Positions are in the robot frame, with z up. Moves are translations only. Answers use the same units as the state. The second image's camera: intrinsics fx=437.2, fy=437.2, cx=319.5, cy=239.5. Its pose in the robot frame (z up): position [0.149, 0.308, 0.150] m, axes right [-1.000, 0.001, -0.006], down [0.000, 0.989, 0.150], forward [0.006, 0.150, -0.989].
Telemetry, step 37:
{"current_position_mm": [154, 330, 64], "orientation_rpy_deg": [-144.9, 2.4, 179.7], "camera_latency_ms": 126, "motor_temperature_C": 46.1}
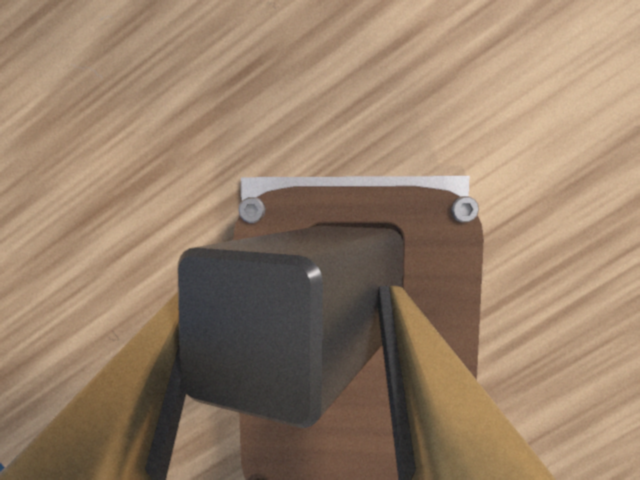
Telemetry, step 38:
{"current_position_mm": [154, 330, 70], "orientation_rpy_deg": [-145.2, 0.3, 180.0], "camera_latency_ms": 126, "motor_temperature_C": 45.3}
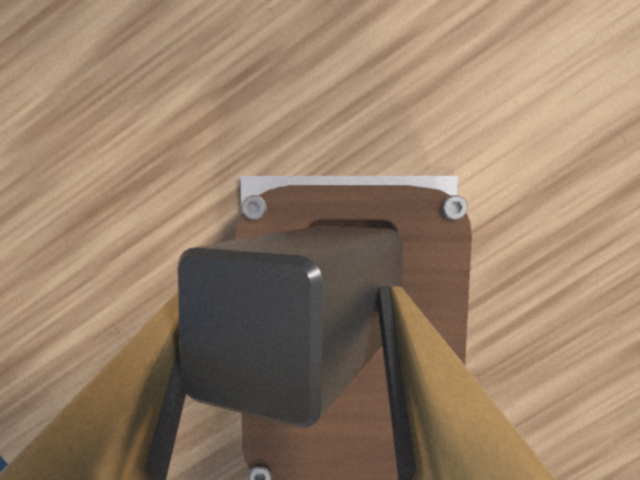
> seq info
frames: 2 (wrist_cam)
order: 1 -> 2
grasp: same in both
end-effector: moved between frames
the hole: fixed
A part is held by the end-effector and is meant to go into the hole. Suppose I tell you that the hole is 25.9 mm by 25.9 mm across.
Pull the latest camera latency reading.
126 ms

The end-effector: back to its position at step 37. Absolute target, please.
[154, 330, 64]
